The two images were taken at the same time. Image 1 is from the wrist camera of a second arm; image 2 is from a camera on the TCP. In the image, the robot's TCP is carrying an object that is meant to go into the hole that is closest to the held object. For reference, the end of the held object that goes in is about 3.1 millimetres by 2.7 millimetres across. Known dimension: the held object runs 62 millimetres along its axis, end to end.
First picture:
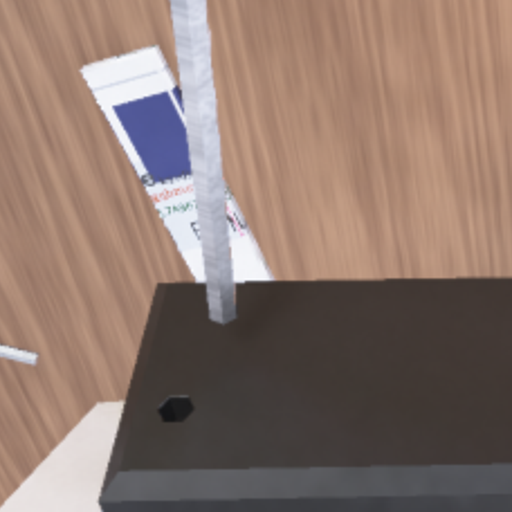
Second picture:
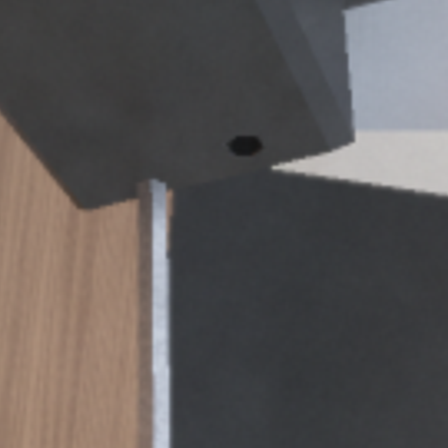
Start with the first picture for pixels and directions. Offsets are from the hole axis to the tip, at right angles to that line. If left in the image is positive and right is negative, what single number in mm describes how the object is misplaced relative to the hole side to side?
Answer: -7 mm

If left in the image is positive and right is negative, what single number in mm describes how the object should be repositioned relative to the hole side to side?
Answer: +7 mm

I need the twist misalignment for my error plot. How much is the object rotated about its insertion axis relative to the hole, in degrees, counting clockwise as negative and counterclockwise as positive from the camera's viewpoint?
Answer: -23.3°

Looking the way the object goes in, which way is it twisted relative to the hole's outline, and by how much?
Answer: Clockwise, 23.3°

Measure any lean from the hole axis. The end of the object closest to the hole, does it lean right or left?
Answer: It leans left.

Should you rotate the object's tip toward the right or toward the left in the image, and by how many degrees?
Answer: Toward the right, 3.5°

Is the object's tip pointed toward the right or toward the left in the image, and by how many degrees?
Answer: Toward the left, 3.5°

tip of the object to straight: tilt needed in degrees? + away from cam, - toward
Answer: -2.9°

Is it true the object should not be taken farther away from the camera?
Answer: Yes

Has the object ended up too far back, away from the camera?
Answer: Yes

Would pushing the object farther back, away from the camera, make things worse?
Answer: Yes
